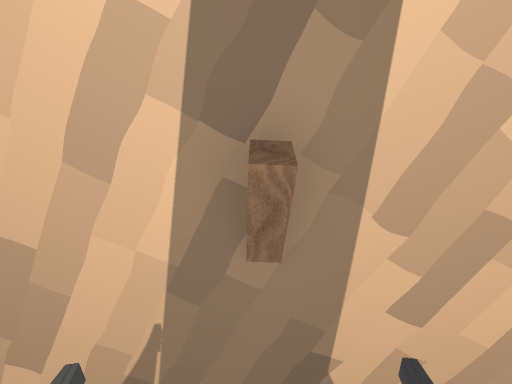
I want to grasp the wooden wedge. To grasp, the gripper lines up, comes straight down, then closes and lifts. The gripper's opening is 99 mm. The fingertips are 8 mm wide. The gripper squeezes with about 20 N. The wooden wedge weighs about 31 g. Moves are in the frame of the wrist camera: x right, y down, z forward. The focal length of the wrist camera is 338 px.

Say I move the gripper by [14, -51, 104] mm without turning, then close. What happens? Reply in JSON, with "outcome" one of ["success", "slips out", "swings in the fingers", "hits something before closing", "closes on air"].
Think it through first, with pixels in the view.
Open fingertips: [190, 200] and [350, 195]
Their height above the table: 15 mm
Way in: clear.
The fingers overlap it by 15 mm from their tips.
Width at the pads: 25 mm
Once gripped, the pads press on it head-on.
Weight: about 31 g
Center of mass: [268, 197], 0 mm horizontally from the middle of where it's gripped
The pads can hold that.
Answer: {"outcome": "success"}

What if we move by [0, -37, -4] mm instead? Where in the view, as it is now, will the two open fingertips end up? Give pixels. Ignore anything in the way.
[75, 256] and [405, 248]
